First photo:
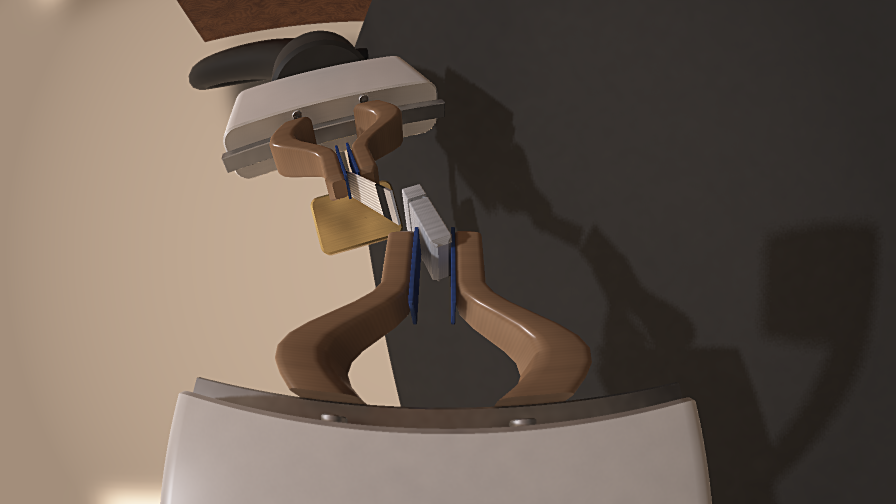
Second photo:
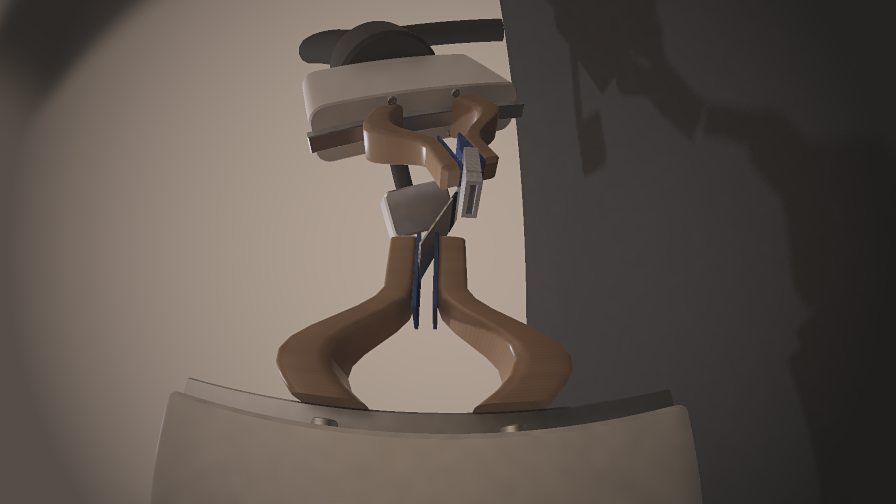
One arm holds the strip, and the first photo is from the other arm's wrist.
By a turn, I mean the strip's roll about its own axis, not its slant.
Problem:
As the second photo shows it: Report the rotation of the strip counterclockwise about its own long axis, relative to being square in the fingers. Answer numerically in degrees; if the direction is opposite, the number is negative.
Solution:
-4
